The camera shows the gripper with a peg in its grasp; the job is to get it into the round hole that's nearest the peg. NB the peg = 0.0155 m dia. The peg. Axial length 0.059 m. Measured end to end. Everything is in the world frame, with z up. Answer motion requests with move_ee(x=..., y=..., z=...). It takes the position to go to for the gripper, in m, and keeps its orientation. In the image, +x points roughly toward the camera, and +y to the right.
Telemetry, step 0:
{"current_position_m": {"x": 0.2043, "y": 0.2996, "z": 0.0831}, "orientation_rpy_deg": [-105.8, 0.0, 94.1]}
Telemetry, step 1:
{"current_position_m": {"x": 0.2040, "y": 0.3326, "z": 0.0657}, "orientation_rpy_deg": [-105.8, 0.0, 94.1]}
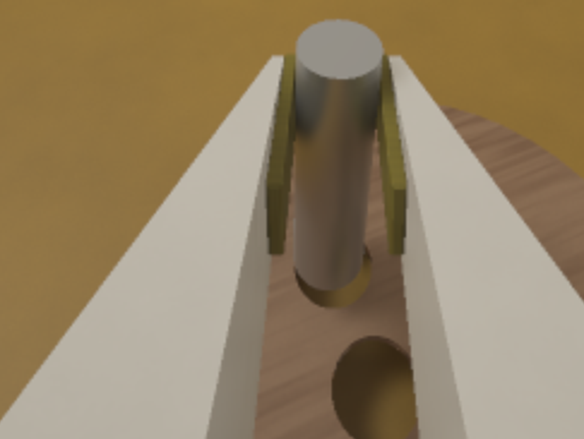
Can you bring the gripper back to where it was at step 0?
move_ee(x=0.2043, y=0.2996, z=0.0831)
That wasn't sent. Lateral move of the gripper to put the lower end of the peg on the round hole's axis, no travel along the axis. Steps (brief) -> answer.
Now at {"x": 0.2040, "y": 0.3326, "z": 0.0657}
Move by {"x": -0.0016, "y": 0.0009, "z": 0.0000}
x: 0.2040 - 0.0016 = 0.2024
y: 0.3326 + 0.0009 = 0.3335
z: 0.0657 + 0.0000 = 0.0657
So: move_ee(x=0.2024, y=0.3335, z=0.0657)
